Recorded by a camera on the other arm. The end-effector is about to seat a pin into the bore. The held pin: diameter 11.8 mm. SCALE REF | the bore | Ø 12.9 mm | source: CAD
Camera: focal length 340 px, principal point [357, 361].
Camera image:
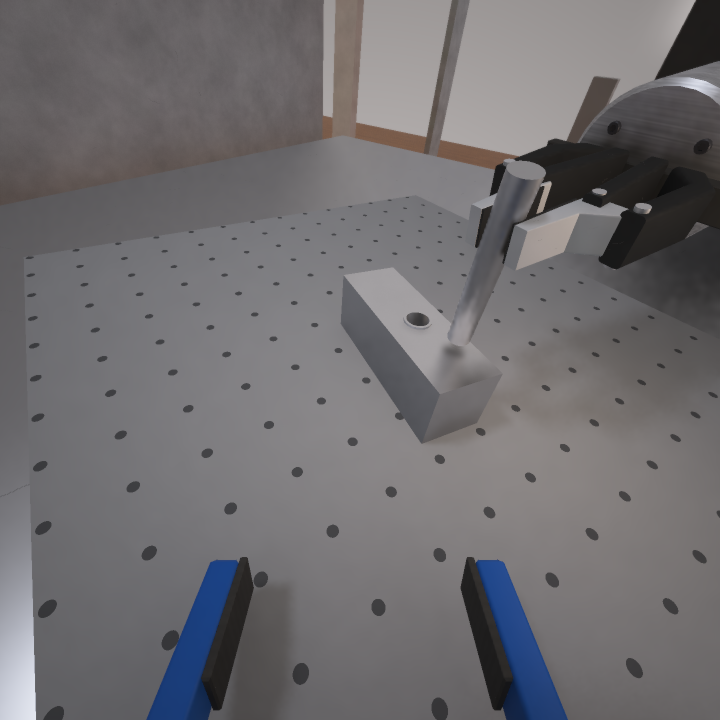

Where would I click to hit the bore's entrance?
[417, 319]

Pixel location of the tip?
[459, 336]

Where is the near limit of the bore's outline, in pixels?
[415, 325]

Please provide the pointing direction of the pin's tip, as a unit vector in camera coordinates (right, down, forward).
[-0.01, 0.57, 0.82]

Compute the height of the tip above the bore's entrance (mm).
4

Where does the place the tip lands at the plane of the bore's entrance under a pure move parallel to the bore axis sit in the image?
[457, 342]

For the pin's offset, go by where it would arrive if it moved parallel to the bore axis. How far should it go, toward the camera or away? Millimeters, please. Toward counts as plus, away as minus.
-11 mm

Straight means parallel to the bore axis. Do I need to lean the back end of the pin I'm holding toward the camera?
No.

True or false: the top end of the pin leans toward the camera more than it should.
True

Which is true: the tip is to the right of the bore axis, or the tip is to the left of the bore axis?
Right
